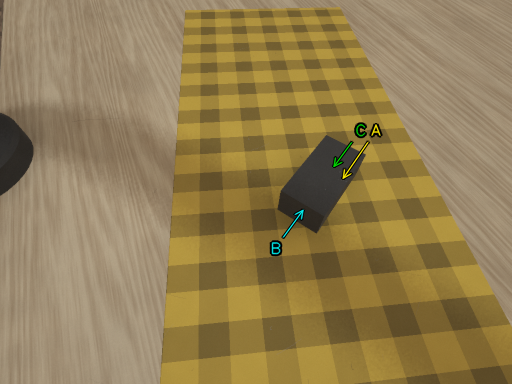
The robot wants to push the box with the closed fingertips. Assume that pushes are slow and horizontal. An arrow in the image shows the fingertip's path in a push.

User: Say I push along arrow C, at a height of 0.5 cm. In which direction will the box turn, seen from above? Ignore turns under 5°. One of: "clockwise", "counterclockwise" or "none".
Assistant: none
